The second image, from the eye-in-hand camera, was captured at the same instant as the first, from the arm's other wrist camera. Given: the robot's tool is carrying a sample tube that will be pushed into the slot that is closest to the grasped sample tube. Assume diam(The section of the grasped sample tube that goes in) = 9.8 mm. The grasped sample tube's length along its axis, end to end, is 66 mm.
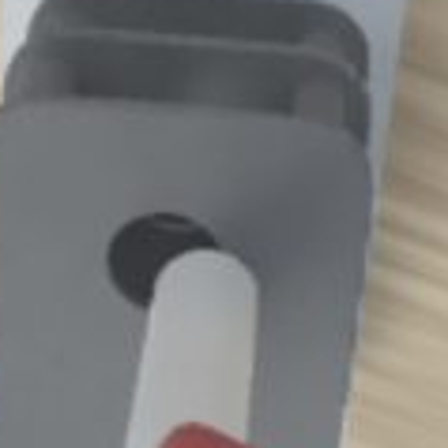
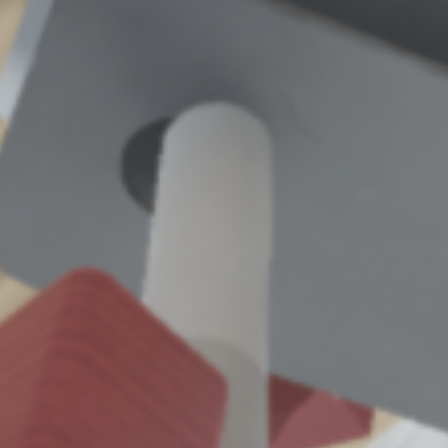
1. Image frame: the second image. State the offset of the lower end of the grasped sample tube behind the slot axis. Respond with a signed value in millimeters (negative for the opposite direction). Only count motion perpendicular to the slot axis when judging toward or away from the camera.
-4

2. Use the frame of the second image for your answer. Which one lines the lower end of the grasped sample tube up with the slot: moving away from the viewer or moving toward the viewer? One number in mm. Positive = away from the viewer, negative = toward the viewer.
4

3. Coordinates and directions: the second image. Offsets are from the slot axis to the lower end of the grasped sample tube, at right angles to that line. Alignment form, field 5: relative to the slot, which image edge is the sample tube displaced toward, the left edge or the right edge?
Right edge

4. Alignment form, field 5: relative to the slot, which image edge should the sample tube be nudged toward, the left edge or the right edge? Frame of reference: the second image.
Left edge

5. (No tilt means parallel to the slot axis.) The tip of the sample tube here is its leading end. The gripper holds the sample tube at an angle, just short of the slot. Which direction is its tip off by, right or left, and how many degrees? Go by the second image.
Left, 3 degrees

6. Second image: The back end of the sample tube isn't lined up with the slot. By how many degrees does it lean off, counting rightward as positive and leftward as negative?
+3°

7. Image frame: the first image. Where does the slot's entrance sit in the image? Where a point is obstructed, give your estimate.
(164, 264)

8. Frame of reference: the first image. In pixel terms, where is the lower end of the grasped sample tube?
(207, 288)

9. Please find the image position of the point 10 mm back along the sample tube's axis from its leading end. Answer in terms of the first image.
(198, 352)

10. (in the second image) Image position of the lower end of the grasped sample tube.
(218, 144)

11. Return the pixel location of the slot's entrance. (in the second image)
(181, 170)

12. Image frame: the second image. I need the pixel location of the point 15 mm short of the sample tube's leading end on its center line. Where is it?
(210, 245)

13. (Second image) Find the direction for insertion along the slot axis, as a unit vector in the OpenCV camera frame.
[-0.04, -0.58, 0.82]

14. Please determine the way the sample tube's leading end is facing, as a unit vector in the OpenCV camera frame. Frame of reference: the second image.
[-0.09, -0.60, 0.80]

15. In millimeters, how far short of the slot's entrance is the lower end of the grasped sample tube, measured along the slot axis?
0 mm

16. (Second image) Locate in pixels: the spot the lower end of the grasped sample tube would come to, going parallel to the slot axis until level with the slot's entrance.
(218, 142)

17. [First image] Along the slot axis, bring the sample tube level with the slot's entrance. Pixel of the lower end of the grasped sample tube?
(207, 286)
